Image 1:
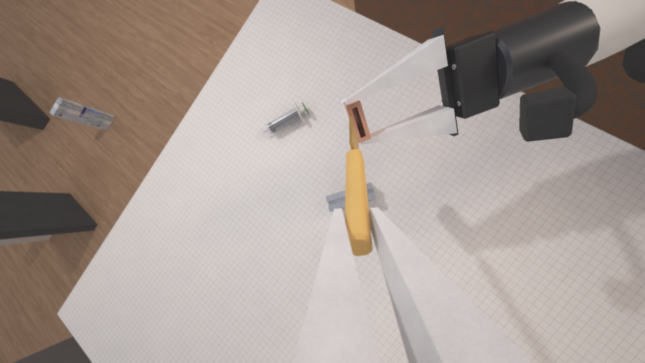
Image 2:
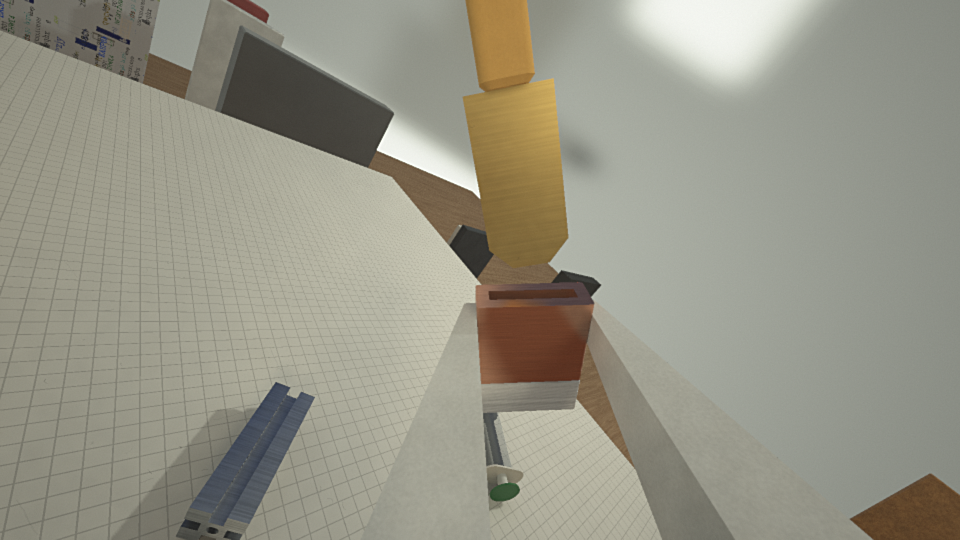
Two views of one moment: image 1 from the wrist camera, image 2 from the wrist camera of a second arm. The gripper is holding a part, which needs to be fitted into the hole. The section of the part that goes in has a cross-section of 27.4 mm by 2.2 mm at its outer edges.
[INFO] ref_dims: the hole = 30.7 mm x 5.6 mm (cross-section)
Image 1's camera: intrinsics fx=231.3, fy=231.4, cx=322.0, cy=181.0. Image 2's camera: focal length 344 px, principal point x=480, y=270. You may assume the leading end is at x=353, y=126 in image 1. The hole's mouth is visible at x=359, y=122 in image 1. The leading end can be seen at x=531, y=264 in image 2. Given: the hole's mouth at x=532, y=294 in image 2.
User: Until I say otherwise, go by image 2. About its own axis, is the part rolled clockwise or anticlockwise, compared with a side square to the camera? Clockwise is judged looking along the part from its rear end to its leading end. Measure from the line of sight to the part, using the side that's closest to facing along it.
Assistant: anticlockwise
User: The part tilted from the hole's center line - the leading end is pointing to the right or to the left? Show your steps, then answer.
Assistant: Leading end at x=531, y=264
50 mm back along its center line: x=510, y=113
If it were straight, that would be at x=543, y=110
The difference has a component of 33.3 px to the left
At about 3.4 px/mm, that's 33.3 / 3.4 = 9.8 mm
Its rear end leans asin(9.8 / 50) = 11° that way, so its leading end points to the right
Answer: right
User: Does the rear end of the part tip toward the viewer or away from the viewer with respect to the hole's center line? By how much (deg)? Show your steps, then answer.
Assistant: If it were straight, the part would be seen about 62° from end-on
It's seen about 70° from end-on
Its rear end leans 70 - 62 = 8° away from the viewer, so its leading end points toward the viewer
Answer: 8° away
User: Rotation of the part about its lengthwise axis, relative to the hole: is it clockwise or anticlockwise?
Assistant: clockwise
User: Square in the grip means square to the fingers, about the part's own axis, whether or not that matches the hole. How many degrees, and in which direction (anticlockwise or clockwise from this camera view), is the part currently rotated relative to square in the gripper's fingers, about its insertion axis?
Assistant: 19°, anticlockwise
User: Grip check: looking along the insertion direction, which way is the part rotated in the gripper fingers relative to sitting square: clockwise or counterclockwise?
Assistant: Counterclockwise
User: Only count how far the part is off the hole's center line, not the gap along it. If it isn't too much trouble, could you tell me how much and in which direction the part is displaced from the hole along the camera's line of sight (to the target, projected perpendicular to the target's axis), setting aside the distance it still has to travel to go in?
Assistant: 6.4 mm away from the camera
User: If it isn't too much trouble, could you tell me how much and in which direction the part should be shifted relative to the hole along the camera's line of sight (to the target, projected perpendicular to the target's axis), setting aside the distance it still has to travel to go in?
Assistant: 6.4 mm toward the camera
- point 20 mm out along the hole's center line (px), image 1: x=362, y=127
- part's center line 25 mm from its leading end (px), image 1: x=354, y=138
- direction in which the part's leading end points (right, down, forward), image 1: [0.09, -0.60, 0.79]
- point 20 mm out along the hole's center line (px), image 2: x=536, y=242
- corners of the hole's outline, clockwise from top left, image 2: x=488, y=291, x=573, y=288, x=578, y=297, x=489, y=299
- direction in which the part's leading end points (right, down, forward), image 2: [0.17, 0.93, 0.33]
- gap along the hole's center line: 8.2 mm
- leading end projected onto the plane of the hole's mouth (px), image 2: x=529, y=284
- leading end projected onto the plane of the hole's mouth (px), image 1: x=352, y=125
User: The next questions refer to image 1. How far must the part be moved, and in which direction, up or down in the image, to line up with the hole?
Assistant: 2.3 mm up
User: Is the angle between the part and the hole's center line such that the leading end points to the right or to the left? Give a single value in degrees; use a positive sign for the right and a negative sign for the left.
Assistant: 6
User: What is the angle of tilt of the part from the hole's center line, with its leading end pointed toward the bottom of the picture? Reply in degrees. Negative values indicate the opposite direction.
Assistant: -12
